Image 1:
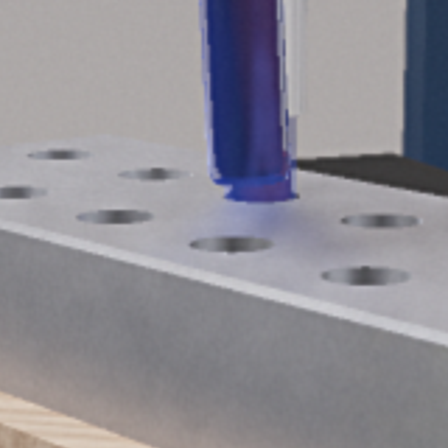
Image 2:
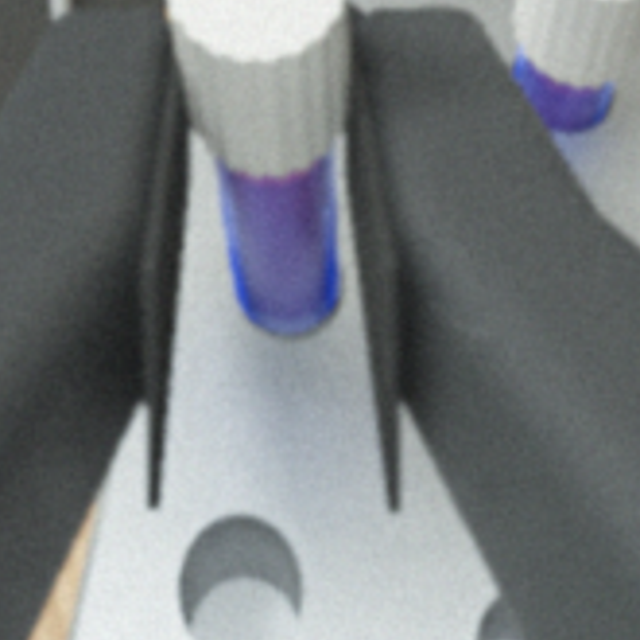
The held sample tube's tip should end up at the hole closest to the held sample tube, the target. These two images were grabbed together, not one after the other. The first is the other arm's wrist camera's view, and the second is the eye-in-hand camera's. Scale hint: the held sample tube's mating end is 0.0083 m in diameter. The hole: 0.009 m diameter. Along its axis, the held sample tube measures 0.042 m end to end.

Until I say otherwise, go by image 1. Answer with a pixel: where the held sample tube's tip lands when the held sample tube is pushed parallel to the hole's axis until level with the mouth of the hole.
x=249, y=247
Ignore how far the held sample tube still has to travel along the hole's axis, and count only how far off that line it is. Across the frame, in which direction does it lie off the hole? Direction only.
right
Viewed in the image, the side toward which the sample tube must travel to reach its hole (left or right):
Left
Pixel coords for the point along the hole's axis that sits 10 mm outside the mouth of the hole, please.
x=232, y=147
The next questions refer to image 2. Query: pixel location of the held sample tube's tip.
x=286, y=280
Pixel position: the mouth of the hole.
x=289, y=280
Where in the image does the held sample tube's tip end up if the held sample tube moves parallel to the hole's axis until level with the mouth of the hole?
x=286, y=315
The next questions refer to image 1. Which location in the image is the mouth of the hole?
x=232, y=244
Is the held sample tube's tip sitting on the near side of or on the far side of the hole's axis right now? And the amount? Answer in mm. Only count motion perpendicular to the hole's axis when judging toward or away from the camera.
1.9 mm to the near side
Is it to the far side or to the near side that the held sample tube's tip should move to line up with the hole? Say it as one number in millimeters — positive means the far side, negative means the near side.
1.9
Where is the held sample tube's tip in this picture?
x=249, y=180
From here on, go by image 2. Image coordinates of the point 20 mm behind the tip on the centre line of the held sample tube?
x=274, y=156
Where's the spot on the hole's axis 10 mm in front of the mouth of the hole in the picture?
x=289, y=229
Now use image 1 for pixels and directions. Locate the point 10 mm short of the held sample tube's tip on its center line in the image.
x=244, y=80
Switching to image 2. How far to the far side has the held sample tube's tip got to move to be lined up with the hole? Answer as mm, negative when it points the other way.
2.6
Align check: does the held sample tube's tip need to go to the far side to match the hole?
yes
